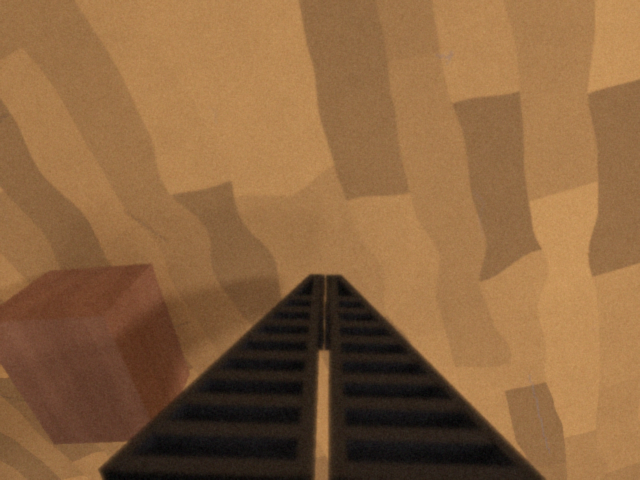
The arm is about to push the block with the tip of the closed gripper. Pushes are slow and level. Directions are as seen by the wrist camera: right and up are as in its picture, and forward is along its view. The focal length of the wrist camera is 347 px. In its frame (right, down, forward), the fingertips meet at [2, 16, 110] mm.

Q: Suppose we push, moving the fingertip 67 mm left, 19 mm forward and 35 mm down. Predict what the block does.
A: It slides, and turns clockwise by about 25° (seen from above).

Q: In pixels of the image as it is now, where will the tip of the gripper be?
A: [144, 376]

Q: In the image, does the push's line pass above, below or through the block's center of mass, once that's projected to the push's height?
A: Below it
